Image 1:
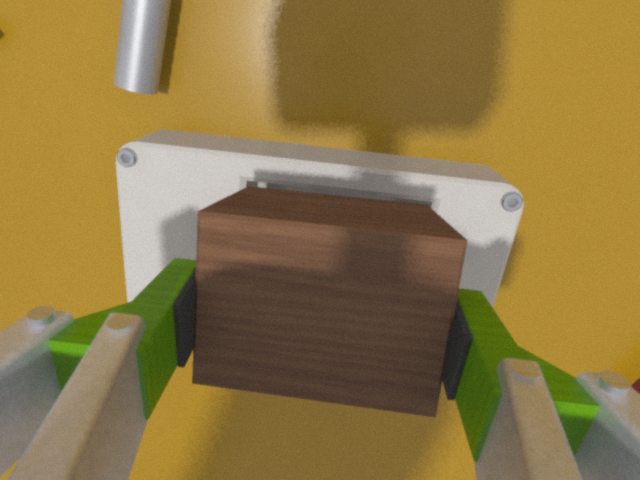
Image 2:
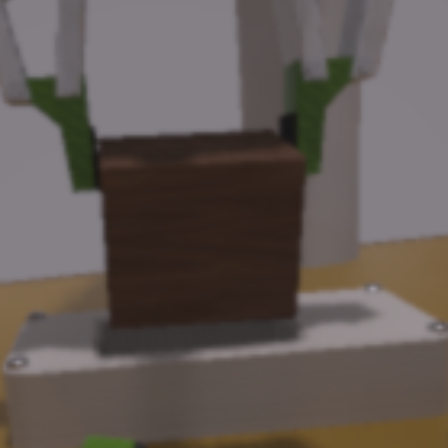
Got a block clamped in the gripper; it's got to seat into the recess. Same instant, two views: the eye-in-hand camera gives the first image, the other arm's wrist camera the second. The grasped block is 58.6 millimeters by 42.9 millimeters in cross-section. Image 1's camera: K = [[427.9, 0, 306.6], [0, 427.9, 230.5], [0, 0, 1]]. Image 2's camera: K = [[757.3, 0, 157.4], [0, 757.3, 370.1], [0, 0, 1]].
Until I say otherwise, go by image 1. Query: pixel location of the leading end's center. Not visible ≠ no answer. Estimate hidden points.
[329, 257]
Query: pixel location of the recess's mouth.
[330, 256]
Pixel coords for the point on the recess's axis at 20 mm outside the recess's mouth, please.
[328, 284]
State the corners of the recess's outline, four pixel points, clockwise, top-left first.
[245, 182], [433, 203], [406, 324], [240, 303]
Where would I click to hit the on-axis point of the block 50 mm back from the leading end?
[319, 317]
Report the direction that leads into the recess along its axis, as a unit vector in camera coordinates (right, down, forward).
[0.08, -0.38, 0.92]
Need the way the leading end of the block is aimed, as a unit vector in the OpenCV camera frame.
[0.10, -0.22, 0.97]
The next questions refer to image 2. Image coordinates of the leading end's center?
[195, 299]
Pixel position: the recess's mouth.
[194, 326]
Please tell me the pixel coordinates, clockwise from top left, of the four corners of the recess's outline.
[101, 318], [272, 303], [305, 337], [99, 355]
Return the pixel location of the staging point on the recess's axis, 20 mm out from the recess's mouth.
[191, 269]
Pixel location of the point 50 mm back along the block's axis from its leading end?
[194, 147]
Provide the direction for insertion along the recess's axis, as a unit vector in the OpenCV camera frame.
[0.07, 0.95, 0.30]
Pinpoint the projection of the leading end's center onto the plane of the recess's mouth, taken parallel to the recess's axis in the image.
[197, 330]
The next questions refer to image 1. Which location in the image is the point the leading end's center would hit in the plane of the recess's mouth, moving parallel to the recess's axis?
[330, 243]
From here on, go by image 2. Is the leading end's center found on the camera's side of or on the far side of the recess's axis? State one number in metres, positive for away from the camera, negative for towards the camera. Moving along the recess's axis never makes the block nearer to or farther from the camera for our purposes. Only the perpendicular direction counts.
-0.0052
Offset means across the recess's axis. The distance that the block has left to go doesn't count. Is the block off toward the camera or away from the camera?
toward the camera
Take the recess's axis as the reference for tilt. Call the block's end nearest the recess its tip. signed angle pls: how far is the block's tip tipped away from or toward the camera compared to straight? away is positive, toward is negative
+10°
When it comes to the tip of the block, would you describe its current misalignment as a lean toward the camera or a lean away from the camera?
Away
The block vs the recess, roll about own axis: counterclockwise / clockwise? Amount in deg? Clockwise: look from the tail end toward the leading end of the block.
Counterclockwise, 1°
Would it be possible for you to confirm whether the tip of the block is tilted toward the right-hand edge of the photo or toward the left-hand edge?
It is tilted toward the left-hand edge.
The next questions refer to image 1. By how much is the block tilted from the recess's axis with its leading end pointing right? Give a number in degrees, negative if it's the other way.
+1
